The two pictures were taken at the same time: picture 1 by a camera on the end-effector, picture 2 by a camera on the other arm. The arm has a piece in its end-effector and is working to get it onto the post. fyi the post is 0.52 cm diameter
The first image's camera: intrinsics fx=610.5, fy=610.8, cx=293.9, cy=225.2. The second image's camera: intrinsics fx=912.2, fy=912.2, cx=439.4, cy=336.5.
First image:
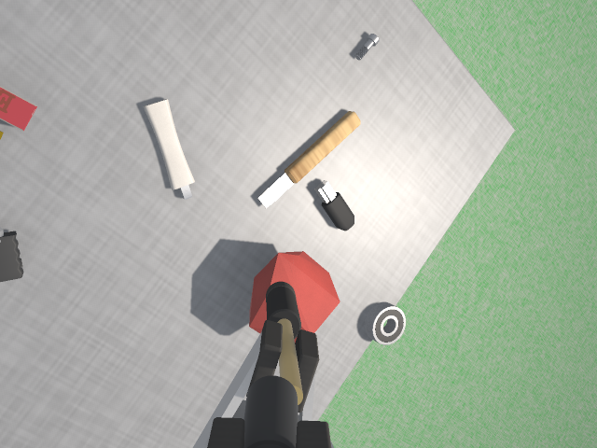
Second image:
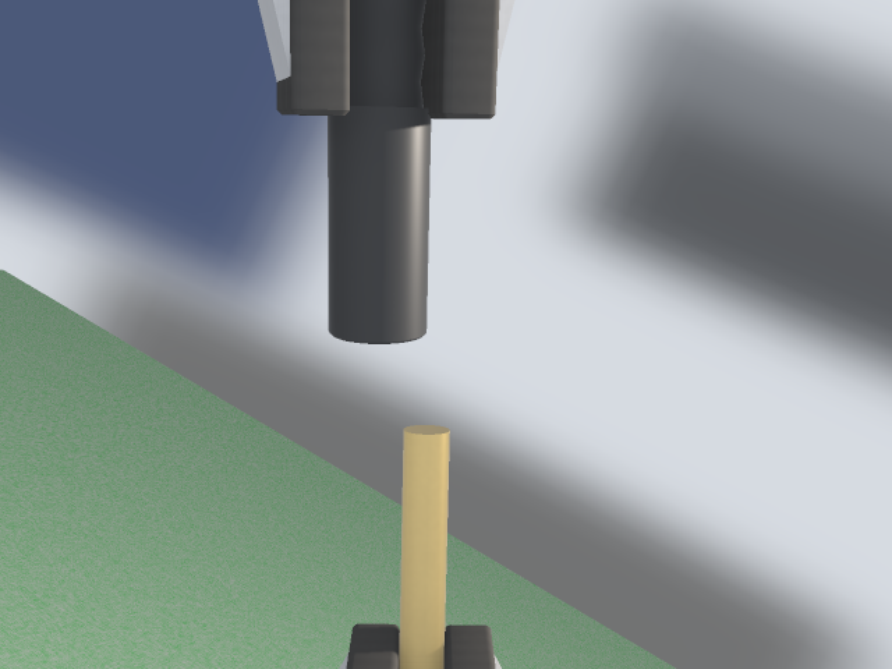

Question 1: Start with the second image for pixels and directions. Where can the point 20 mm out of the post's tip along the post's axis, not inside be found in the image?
(430, 249)
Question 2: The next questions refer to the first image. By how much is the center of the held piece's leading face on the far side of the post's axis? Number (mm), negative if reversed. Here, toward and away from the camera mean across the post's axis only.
-4.2
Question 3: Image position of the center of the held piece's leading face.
(272, 398)
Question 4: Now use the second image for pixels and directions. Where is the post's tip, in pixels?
(426, 429)
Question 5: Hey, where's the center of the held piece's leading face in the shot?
(377, 333)
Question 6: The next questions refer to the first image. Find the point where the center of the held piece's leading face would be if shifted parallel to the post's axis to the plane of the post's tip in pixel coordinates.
(271, 380)
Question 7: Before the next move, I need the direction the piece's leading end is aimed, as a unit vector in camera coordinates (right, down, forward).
[-0.01, -0.22, 0.97]
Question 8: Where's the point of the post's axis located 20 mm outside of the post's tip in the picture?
(296, 434)
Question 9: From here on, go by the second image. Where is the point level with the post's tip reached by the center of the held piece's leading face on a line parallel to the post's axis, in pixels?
(376, 424)
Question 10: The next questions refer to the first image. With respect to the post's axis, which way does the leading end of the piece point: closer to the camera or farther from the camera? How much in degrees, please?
closer, 7°
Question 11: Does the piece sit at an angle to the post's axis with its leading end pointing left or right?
right
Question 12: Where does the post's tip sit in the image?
(292, 396)
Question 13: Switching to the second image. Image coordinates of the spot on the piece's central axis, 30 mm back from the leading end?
(380, 55)
